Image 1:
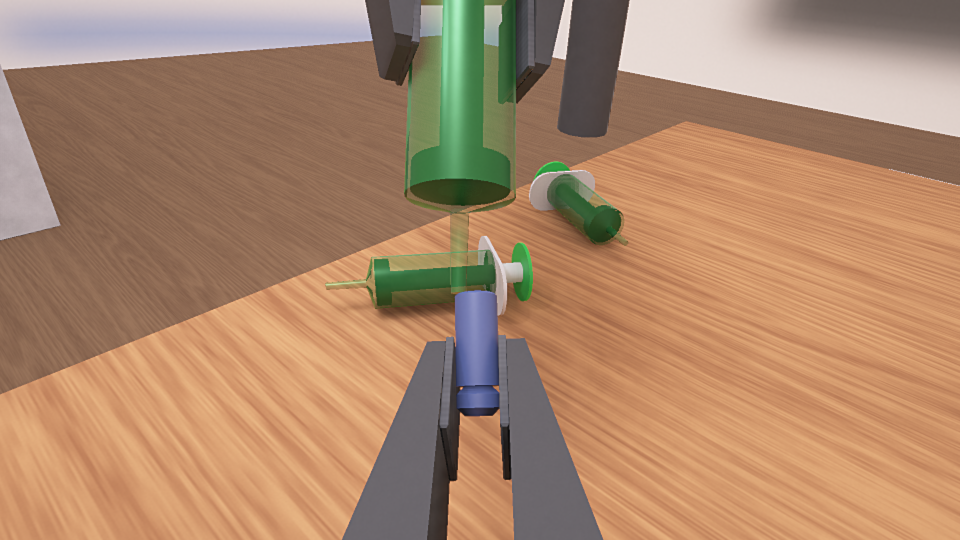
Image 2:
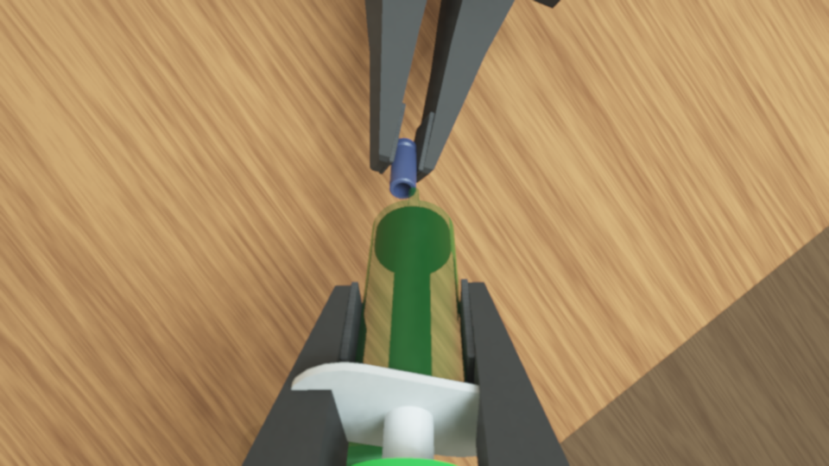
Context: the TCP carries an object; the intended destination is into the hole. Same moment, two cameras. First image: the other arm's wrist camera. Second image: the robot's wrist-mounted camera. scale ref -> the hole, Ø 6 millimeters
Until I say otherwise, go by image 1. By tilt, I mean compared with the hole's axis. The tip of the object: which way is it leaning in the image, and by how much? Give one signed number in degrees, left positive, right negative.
2°

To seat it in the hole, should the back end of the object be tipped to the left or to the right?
left

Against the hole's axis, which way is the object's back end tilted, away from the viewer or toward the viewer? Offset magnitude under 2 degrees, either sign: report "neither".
toward

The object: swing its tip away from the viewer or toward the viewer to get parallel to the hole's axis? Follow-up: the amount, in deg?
5 degrees toward

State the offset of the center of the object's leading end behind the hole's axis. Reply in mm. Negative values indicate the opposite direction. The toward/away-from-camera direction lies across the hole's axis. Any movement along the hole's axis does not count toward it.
-0.6

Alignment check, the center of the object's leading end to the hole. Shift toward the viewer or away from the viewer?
away
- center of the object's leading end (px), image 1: (458, 293)
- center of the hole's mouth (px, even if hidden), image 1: (475, 294)
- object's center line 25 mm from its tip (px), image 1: (460, 176)
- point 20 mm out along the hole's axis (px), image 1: (473, 203)
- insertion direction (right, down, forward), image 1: [0.03, 0.97, -0.26]
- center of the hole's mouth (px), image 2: (402, 189)
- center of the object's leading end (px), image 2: (414, 191)
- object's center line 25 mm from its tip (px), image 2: (412, 243)
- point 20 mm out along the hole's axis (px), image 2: (401, 235)
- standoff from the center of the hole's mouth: 0.3 mm
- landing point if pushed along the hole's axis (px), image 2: (414, 190)
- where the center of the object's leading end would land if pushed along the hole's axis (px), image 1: (458, 294)
